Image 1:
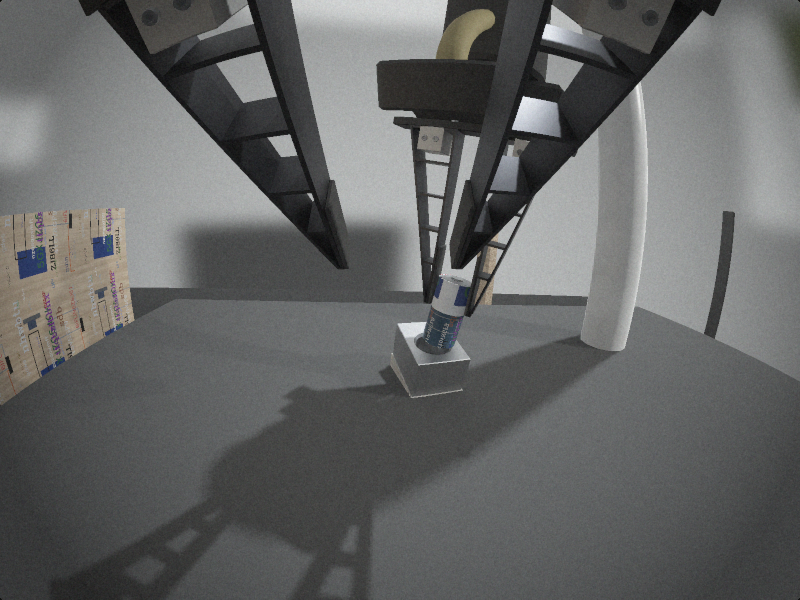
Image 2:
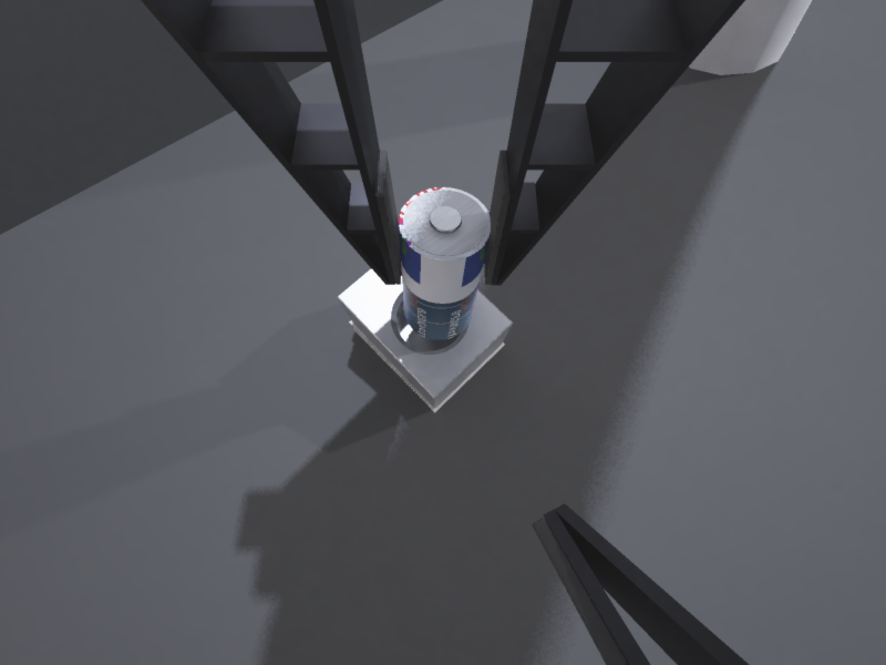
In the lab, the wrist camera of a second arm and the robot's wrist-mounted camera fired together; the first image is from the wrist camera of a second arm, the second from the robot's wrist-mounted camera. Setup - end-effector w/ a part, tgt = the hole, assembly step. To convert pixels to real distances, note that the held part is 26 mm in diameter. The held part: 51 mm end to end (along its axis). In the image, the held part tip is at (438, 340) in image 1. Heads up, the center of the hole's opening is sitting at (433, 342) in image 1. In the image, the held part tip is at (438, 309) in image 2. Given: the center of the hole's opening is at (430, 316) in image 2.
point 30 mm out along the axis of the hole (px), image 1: (440, 309)
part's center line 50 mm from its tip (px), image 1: (456, 279)
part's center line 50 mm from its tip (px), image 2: (445, 221)
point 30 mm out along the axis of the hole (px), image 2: (428, 285)
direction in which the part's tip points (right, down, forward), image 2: [-0.05, 0.45, 0.89]
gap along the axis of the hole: 2.8 mm
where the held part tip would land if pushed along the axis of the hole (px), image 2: (438, 312)
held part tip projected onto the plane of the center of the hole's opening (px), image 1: (437, 343)
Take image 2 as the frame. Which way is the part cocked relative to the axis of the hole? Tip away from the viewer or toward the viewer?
toward
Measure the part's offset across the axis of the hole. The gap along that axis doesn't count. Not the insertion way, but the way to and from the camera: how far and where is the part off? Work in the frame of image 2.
1.7 mm too far from the camera
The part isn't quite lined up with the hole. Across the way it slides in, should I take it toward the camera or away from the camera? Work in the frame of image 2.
toward
